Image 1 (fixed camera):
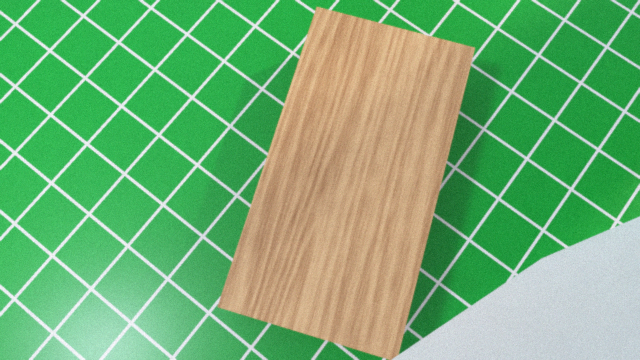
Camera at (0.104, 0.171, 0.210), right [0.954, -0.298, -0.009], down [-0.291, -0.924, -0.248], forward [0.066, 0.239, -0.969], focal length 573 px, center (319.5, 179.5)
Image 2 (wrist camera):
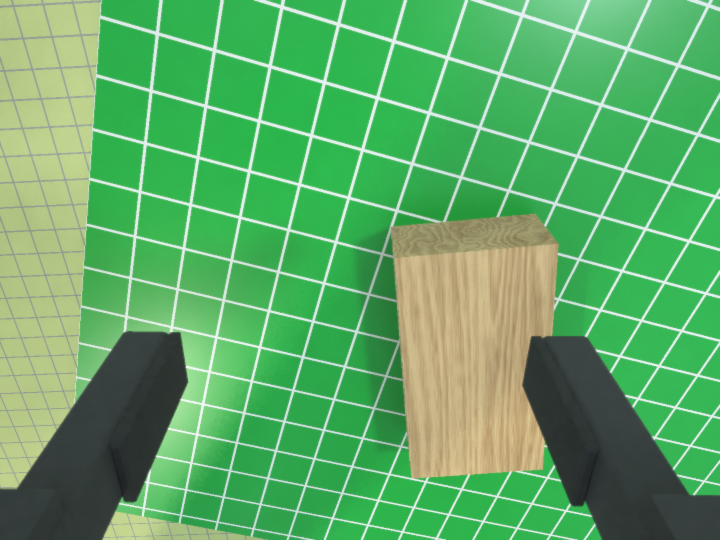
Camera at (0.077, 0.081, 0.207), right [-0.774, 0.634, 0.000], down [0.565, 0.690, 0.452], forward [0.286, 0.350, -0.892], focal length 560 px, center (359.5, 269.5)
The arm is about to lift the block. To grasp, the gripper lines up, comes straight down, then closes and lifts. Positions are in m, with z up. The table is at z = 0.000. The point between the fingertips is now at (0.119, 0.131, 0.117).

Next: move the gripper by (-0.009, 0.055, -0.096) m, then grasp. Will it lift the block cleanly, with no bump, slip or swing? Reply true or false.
true
